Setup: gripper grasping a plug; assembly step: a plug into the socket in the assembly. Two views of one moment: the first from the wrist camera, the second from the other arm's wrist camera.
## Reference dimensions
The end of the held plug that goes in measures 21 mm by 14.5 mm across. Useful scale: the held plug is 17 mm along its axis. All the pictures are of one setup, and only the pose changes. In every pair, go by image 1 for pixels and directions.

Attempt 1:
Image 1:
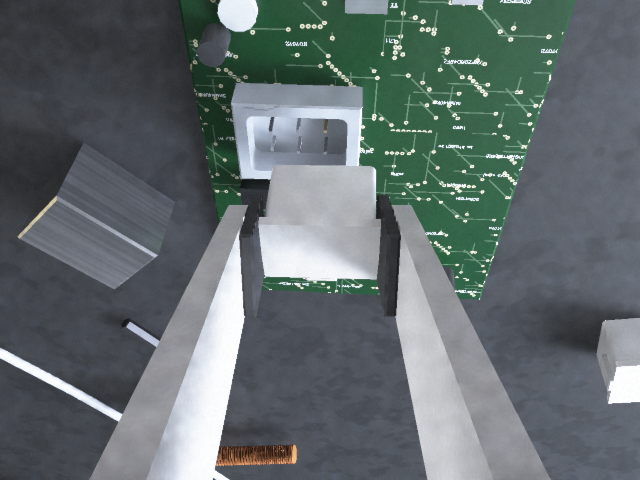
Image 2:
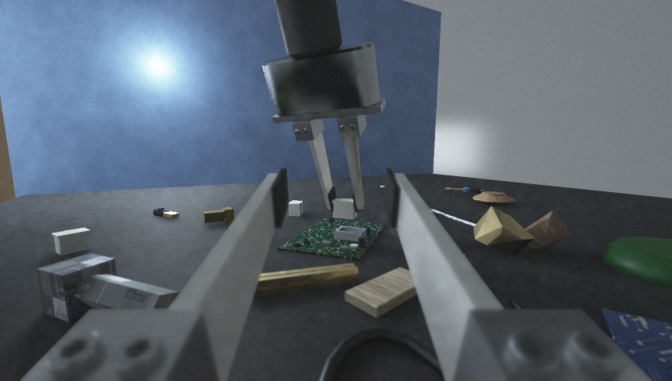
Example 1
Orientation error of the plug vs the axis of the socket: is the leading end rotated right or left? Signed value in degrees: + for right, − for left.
0
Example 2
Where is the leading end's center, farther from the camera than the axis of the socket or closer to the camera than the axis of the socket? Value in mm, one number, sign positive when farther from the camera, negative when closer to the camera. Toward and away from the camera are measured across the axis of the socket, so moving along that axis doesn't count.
+1.7
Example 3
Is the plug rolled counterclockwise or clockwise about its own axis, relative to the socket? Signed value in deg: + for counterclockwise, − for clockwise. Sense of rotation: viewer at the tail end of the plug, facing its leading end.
+2
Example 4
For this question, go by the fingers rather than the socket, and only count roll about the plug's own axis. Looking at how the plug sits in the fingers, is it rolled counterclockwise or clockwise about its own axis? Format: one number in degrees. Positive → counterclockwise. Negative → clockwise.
+2
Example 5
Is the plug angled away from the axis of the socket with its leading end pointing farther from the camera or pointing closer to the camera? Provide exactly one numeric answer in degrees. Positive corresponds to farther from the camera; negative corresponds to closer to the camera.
0
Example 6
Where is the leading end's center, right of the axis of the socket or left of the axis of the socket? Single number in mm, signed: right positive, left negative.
+6.8
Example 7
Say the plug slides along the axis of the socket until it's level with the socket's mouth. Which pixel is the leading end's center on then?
(327, 155)
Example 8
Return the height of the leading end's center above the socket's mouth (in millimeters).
11.6

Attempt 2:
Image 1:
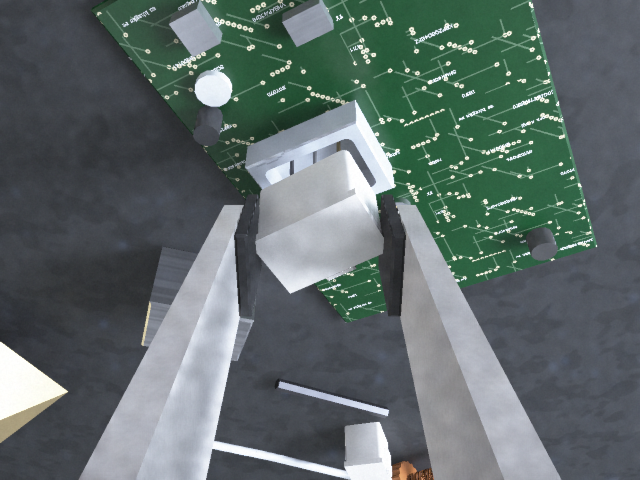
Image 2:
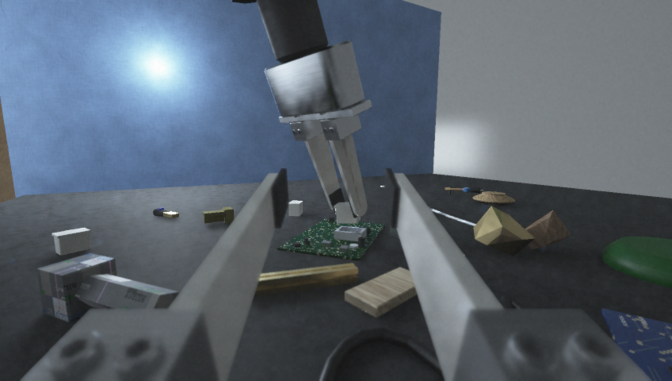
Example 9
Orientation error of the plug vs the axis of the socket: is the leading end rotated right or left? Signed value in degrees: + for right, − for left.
-2
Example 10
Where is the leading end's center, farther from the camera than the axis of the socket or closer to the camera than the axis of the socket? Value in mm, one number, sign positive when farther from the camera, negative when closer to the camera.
-3.5
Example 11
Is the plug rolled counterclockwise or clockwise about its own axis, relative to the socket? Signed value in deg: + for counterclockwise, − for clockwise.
+2
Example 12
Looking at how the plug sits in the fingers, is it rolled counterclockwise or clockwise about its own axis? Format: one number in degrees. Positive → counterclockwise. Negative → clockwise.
+29
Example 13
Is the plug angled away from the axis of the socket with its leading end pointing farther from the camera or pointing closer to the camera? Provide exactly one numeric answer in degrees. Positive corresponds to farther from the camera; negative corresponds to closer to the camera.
+7
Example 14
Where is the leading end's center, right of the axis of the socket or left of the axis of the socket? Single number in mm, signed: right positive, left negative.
-0.7
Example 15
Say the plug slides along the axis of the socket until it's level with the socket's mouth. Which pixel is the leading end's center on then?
(317, 166)
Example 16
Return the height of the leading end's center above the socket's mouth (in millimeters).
9.2

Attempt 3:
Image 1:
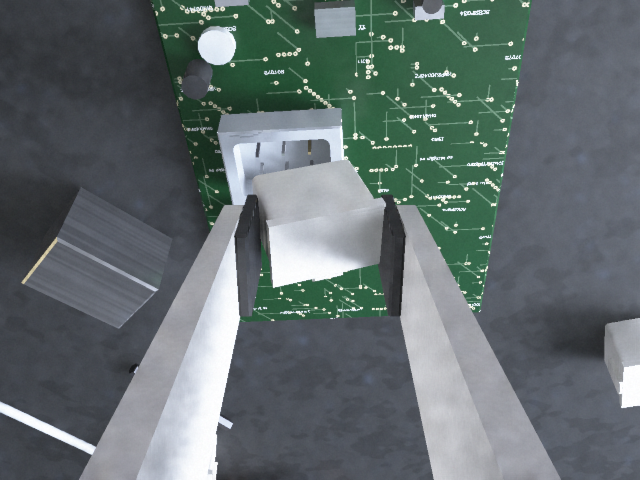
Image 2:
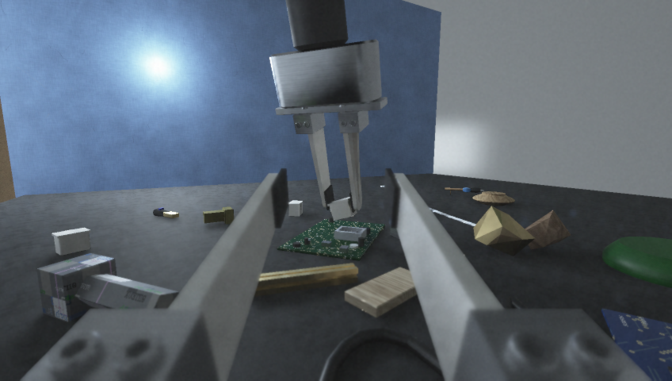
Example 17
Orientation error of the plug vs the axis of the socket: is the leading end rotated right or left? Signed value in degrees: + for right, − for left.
-18
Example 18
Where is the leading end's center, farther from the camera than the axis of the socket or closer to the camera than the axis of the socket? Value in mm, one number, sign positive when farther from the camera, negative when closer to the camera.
-3.0
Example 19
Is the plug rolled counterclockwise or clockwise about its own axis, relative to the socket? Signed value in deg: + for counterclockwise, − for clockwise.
-4
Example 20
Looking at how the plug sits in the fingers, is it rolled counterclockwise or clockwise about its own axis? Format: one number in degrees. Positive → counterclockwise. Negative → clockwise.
0
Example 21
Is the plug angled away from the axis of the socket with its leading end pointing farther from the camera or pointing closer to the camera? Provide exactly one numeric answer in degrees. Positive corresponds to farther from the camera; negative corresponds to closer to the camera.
+4
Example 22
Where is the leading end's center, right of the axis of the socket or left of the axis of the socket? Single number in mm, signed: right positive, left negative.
+4.3
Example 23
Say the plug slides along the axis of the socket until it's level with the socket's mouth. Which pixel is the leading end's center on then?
(303, 159)
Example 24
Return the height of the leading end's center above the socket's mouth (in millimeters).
13.0

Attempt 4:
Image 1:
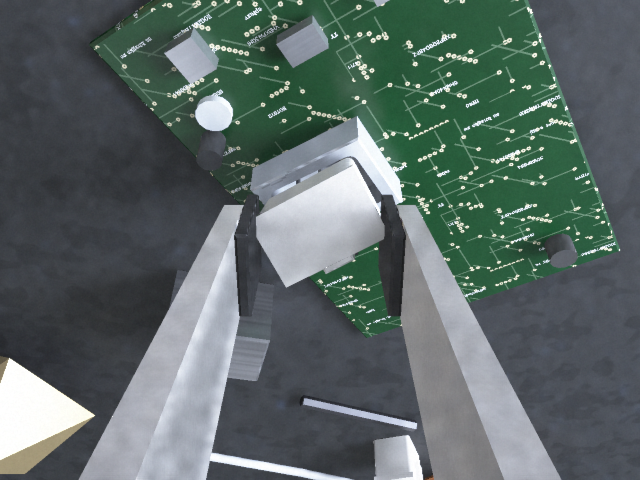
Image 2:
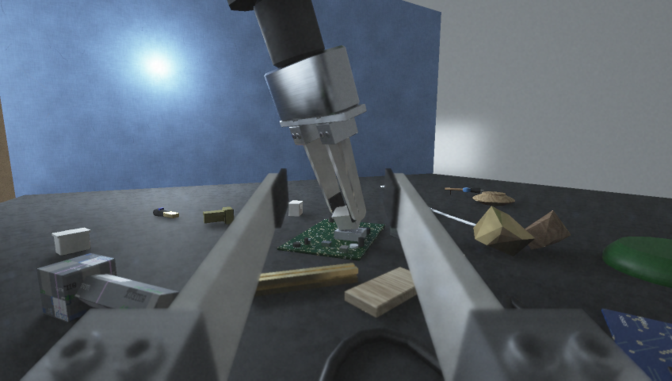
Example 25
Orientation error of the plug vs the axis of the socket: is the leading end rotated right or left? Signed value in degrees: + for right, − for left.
+3
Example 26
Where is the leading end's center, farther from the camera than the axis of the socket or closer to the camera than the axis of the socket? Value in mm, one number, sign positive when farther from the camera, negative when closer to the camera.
-1.7
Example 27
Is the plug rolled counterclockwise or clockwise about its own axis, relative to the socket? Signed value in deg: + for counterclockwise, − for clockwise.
-2
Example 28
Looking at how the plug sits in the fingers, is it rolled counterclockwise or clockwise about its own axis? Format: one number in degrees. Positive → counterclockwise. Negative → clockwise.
+29
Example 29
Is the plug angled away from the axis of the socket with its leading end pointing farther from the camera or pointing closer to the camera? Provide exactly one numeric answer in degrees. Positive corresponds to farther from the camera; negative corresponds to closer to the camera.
+29
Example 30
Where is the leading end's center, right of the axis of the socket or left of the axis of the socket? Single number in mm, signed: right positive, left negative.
-0.9
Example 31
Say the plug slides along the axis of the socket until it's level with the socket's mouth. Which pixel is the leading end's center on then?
(323, 191)
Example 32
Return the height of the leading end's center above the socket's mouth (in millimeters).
5.5
